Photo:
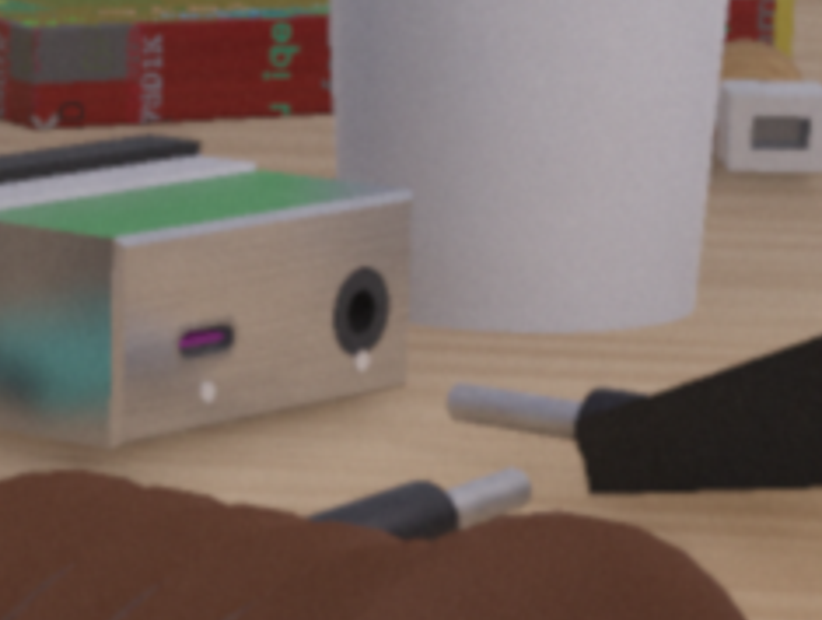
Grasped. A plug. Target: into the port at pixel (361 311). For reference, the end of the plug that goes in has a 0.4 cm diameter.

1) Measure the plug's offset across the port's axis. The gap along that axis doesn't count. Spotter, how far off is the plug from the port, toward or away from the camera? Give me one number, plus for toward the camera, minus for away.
+4.8 mm
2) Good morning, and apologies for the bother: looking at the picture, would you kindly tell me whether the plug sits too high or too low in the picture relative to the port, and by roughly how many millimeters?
Too low, by 7.6 mm
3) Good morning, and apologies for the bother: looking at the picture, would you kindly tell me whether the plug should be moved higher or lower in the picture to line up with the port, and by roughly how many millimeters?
Higher, by 7.6 mm
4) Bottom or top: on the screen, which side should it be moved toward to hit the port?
top
